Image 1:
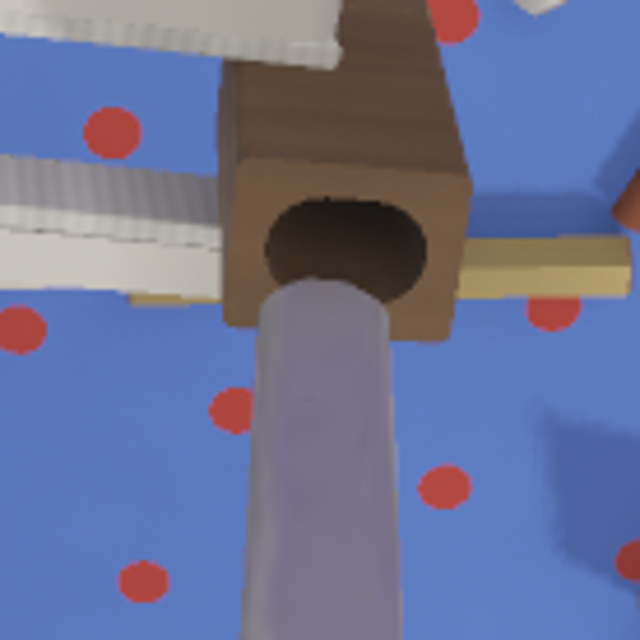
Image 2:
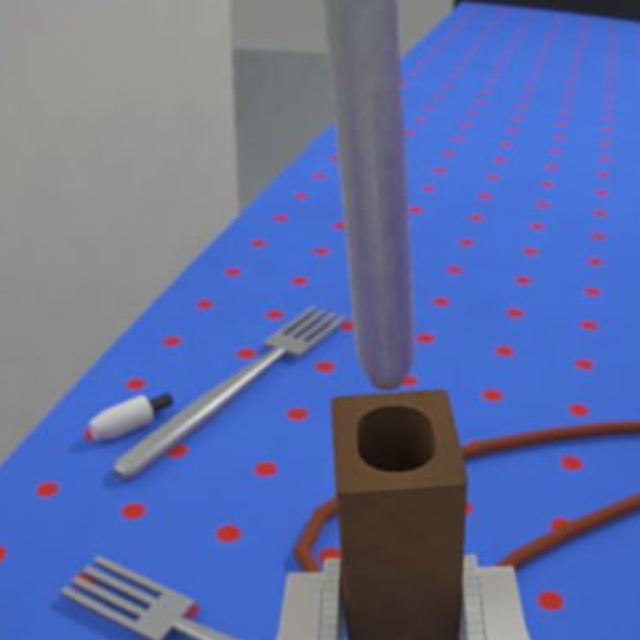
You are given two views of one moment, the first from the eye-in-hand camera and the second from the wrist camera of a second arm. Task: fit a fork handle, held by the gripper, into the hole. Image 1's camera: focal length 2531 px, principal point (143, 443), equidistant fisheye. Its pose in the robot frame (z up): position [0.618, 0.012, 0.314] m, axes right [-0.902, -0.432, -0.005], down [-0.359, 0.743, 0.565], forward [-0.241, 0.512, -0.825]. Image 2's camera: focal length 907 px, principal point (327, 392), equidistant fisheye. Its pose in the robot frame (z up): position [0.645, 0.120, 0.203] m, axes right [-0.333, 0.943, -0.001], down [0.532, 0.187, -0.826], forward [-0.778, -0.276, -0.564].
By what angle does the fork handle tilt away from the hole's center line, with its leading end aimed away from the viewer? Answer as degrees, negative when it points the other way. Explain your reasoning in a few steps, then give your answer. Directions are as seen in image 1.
Leading end at (323, 302)
30 mm back along its center line: (323, 498)
If it were straight, that would be at (345, 511)
The difference has a component of 14.8 px toward the viewer
At about 12.73 px/mm, that's 14.8 / 12.73 = 1.2 mm
Its back end leans asin(1.2 / 30) = 2° that way, so its leading end points away from the viewer
So: 2
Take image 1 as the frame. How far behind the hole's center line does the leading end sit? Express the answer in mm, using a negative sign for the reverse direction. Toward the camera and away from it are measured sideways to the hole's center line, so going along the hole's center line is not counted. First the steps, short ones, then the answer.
Image 1: leading end at (323, 302), hole at (346, 252)
Image 2: leading end at (386, 374), hole at (395, 437)
Let g be the gap along the axis, d the offset away from image 1's camera, and s the offset to the right in image 1
s ≈ -2.2 mm
In image 1 it looks 3.6 mm out along the axis: 0.45 g + 0.89 d + 0.01 s = 3.6
In image 2 it looks 7.2 mm out along the axis: 0.79 g + 0.18 d + 0.59 s = 7.2
Solving: g = 11.1 mm, d = -1.5 mm
So: -1.5
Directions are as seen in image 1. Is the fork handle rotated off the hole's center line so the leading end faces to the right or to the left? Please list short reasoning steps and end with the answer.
Leading end at (323, 302)
30 mm back along its center line: (323, 498)
If it were straight, that would be at (345, 511)
The difference has a component of 20.4 px to the left
At about 14.94 px/mm, that's 20.4 / 14.94 = 1.4 mm
Its back end leans asin(1.4 / 30) = 3° that way, so its leading end points to the right
So: right
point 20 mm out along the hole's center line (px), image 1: (361, 372)
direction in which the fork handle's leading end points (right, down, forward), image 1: [0.06, -0.48, 0.87]
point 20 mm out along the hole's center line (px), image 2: (391, 294)
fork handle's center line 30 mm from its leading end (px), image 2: (368, 123)
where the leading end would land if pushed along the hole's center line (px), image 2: (388, 451)
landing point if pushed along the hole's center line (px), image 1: (316, 238)
